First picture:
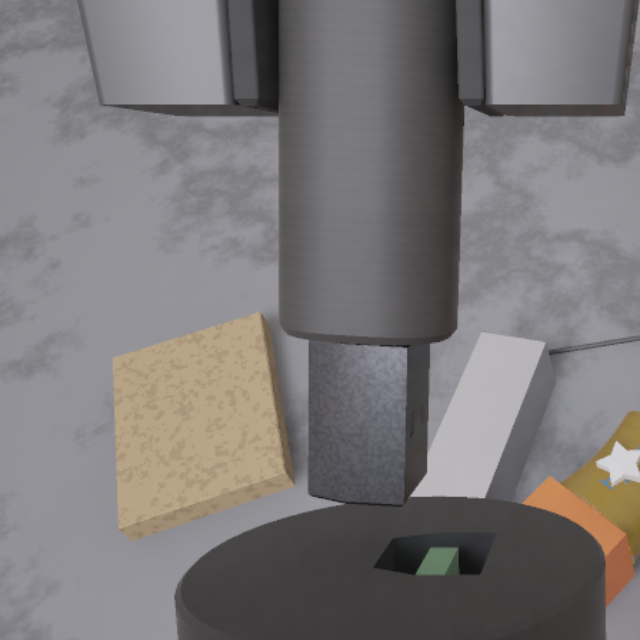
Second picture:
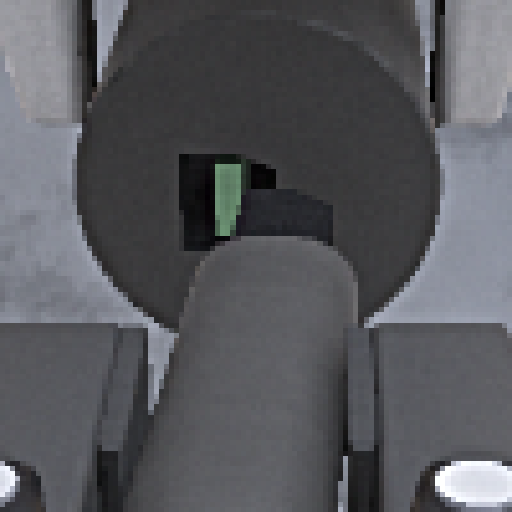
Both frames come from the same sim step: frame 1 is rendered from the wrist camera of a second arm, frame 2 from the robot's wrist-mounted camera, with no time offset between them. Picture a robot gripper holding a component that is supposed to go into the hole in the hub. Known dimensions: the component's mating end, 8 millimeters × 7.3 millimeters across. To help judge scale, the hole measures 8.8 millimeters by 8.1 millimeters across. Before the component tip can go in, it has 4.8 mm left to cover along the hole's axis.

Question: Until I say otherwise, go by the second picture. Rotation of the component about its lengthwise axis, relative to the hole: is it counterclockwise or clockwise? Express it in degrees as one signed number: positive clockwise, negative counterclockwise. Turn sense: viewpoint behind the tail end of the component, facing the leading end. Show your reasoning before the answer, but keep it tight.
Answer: Across its leading end, its midline runs from (244, 233) to (333, 235)
Matched to the hole, that would run from (244, 233) to (333, 235)
So it's rolled about 0°
So: 0
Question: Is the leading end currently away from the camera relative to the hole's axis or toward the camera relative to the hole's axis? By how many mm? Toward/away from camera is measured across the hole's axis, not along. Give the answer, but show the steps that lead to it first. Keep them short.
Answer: The second picture: leading end at (289, 234), hole at (228, 203)
The first picture: leading end at (367, 488), hole at (436, 552)
Let g be the gap along the axis, d the offset away from the second picture's camera, and s the offset to the right in the second picture
s ≈ 5.2 mm
In the second picture it looks 1.9 mm out along the axis: 0.39 g + 0.92 d - 0.04 s = 1.9
In the first picture it looks 5.1 mm out along the axis: 0.94 g + 0.33 d + 0.1 s = 5.1
Solving: g = 4.8 mm, d = 0.3 mm
So: 0.3 mm away
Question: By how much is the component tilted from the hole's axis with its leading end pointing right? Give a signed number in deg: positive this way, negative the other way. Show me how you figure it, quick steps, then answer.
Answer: Leading end at (289, 234)
30 mm back along its center line: (253, 414)
If it were straight, that would be at (281, 414)
The difference has a component of 27.9 px left
At about 15.04 px/mm, that's 27.9 / 15.04 = 1.9 mm
Its tail end leans asin(1.9 / 30) = 4° that way, so its leading end points right
So: 4
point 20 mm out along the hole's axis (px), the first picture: (426, 290)
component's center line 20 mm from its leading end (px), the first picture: (372, 223)
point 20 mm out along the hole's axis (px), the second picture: (215, 306)
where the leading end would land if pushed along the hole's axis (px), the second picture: (290, 211)
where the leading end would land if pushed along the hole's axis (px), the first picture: (370, 548)
